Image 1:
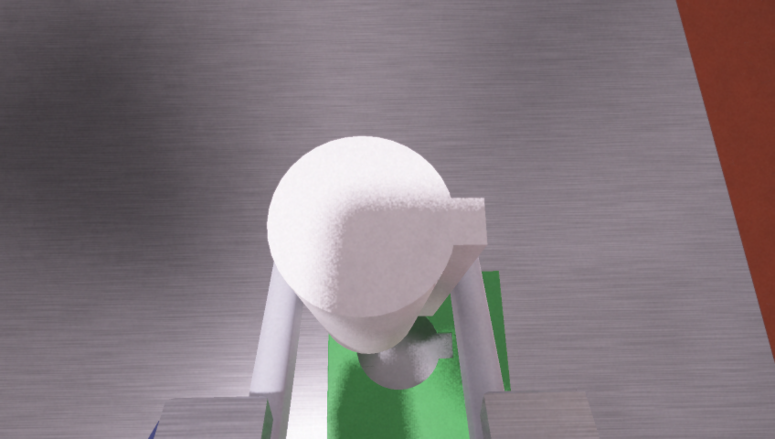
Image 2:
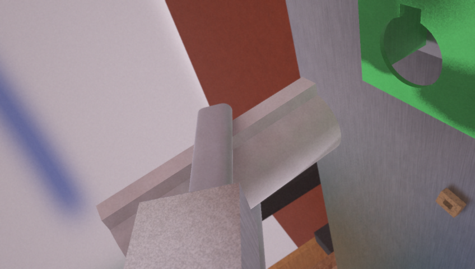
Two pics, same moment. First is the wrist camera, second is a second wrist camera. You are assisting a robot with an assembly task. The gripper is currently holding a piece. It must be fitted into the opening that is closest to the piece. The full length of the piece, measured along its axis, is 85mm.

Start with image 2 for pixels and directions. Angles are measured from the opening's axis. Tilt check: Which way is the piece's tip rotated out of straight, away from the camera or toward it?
The tip is rotated 5° away from the camera.

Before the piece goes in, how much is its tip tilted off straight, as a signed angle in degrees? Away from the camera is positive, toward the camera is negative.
+5°

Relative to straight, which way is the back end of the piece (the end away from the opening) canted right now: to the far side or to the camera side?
Camera side

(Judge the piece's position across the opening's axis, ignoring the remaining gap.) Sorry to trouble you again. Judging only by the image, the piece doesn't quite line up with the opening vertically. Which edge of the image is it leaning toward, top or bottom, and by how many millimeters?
Bottom, 3.4 mm

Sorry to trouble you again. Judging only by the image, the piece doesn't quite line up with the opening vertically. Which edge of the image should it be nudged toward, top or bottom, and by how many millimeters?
Top, 3.4 mm

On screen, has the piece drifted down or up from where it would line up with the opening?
Down

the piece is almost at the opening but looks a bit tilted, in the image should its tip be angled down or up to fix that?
its tip should be angled down.

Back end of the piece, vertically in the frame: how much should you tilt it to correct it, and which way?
3°, up

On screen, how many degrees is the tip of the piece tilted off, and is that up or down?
3°, up

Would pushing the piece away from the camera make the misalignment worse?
Yes

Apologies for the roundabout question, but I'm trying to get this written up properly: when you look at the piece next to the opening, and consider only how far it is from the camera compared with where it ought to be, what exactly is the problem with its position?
It's too far from the camera

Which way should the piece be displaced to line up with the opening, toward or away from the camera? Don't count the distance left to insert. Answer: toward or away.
toward
